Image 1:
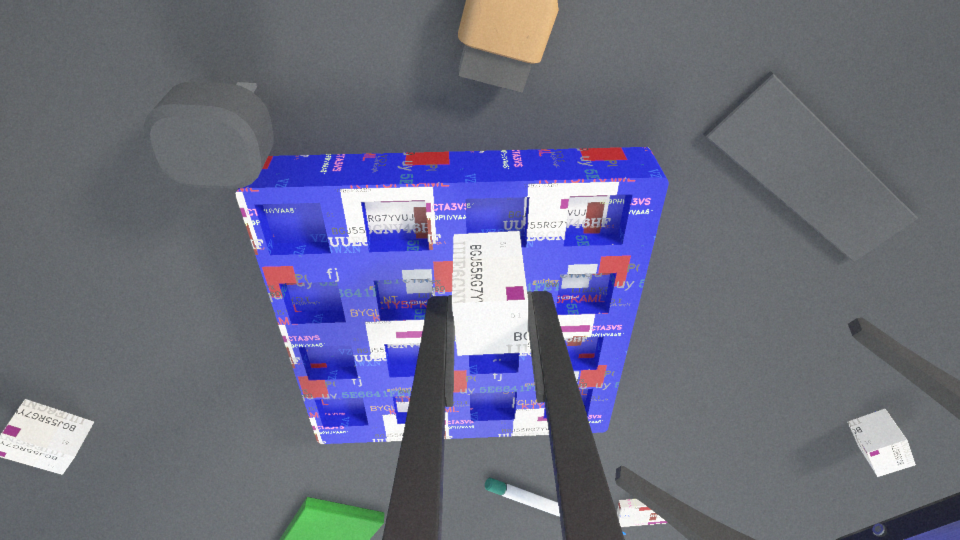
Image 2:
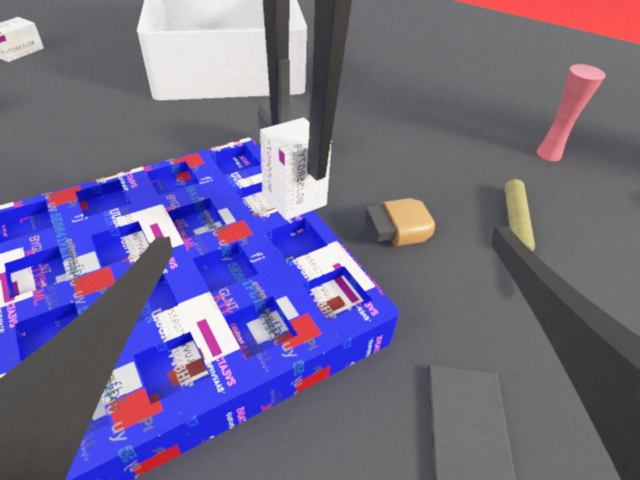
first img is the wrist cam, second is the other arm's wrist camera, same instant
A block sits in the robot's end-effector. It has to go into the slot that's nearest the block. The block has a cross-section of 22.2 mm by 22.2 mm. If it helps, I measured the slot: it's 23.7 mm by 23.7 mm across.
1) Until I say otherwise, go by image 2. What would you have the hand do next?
Swing the block's back end 2.0 deg toward the camera, pivoting on its leading end. Turn it 2.6 deg clockwise, as seen from its back end. Shift the block 1 mm right and 5 mm toward the camera. Then slide it straight in.
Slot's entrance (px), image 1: (497, 224)
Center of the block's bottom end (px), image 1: (487, 258)
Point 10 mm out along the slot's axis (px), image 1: (499, 239)
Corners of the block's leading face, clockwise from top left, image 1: (453, 234), (519, 230), (519, 280), (458, 283)
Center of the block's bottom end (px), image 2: (294, 199)
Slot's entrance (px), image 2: (296, 239)
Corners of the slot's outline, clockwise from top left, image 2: (264, 232), (305, 217), (328, 245), (286, 262)
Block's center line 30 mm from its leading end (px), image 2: (295, 145)
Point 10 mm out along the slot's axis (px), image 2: (296, 224)
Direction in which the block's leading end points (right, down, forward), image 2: [-0.05, 0.73, 0.68]
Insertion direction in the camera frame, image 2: [-0.04, 0.70, 0.71]
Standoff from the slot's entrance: 22 mm
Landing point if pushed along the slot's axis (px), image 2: (293, 232)
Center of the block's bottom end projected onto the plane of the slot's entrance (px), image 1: (484, 221)
